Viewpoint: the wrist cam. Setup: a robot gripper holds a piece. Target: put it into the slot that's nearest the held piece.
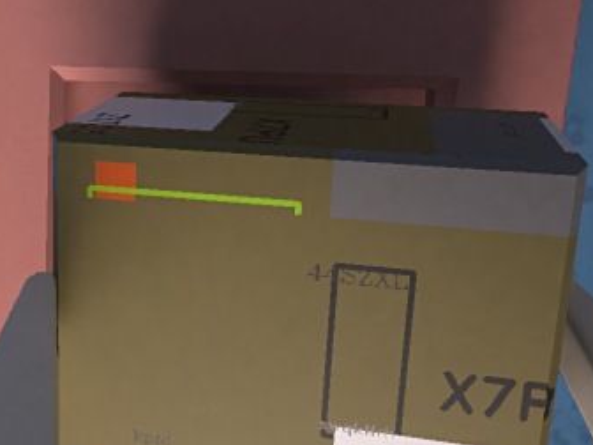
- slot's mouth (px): [244, 226]
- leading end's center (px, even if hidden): [311, 246]
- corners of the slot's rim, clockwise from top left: [65, 82], [441, 91], [410, 360], [58, 353]
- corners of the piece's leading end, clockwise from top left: [131, 97], [533, 118], [497, 400], [127, 352]
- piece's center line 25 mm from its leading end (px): [290, 319]
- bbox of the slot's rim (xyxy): [58, 82, 441, 360]
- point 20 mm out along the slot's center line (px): [277, 271]
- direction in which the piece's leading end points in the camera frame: [0.30, -0.25, 0.92]
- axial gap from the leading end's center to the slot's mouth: 11.5 mm
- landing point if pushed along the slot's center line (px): [289, 222]
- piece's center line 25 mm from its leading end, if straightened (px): [376, 317]
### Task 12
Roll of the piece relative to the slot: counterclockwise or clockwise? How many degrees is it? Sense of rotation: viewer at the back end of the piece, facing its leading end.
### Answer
counterclockwise, 1 degree
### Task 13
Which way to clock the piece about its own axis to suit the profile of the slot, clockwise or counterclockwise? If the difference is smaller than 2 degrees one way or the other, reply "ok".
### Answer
ok
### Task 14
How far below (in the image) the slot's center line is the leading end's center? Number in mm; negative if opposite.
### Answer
-0.5
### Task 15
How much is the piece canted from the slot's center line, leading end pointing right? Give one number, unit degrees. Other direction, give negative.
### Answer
19
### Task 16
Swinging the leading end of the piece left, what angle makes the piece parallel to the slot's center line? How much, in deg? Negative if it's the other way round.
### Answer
19
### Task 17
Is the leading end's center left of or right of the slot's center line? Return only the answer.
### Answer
right
